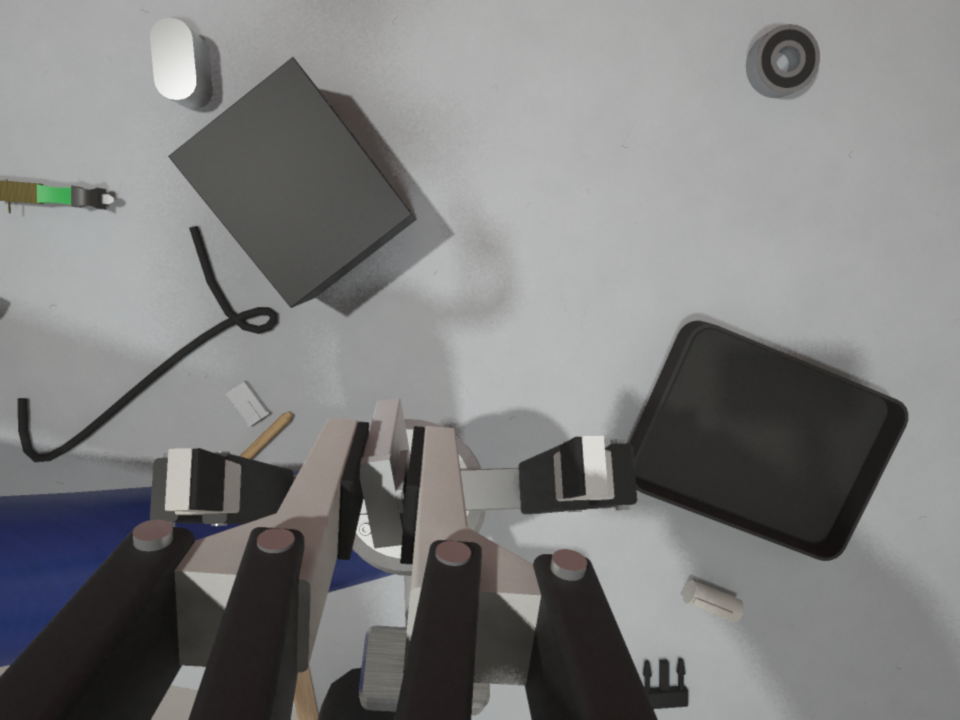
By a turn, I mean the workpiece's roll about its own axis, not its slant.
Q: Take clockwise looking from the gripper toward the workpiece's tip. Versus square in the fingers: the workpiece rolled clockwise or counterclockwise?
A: counterclockwise
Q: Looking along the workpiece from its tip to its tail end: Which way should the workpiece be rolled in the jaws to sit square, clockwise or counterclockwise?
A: counterclockwise
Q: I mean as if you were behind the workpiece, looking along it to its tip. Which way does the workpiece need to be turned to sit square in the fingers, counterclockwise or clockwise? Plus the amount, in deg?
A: clockwise, 13°
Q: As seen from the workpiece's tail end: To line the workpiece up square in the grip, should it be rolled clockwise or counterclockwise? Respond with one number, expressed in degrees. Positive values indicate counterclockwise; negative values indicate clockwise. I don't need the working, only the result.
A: -13
